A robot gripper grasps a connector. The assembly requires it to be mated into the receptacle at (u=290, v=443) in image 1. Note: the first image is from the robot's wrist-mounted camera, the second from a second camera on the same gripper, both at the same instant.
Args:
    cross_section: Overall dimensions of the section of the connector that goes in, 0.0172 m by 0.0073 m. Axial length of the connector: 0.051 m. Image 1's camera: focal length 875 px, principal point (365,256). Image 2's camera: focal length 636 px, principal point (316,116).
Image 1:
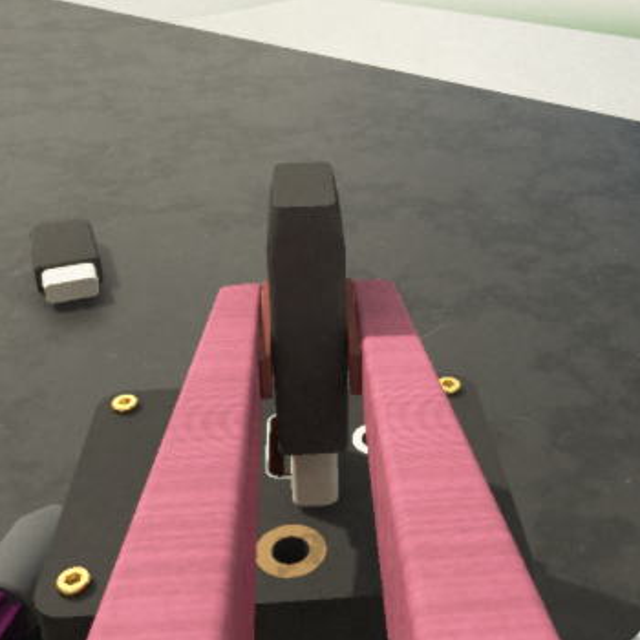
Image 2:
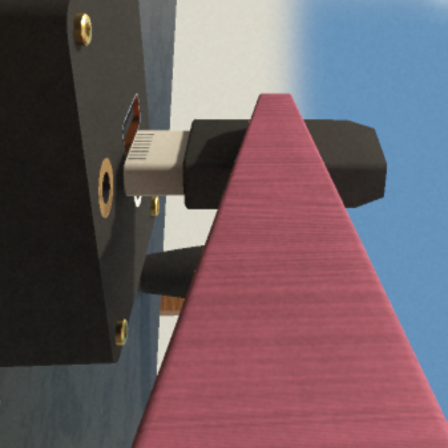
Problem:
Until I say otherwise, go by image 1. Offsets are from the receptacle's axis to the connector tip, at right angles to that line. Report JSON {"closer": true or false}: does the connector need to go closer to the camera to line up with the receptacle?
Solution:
{"closer": false}
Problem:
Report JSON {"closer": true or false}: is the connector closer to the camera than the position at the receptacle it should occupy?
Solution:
{"closer": true}
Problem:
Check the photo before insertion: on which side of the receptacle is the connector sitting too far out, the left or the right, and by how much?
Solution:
The right, 3.9 mm
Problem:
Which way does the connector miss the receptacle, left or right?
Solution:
right
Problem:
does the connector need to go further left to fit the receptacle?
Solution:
yes
